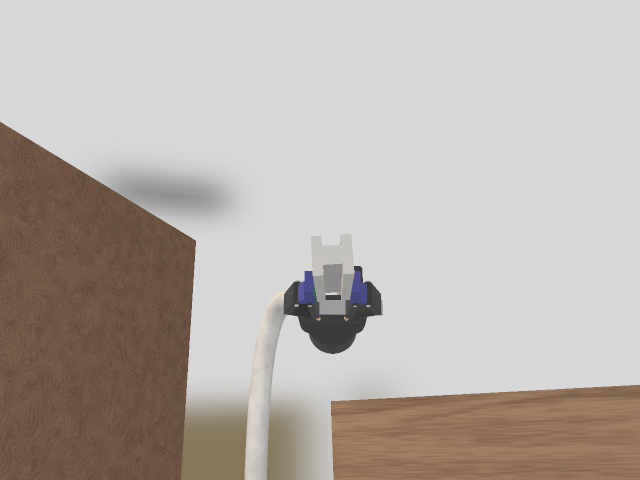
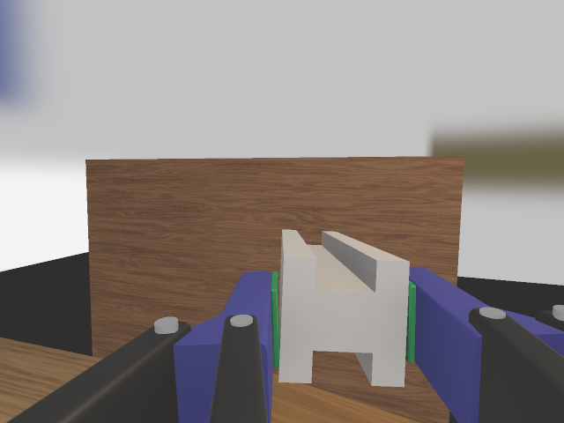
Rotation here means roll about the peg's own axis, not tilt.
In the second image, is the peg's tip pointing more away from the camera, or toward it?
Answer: Away
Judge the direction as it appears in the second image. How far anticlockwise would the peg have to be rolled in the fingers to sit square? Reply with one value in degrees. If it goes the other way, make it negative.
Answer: +4
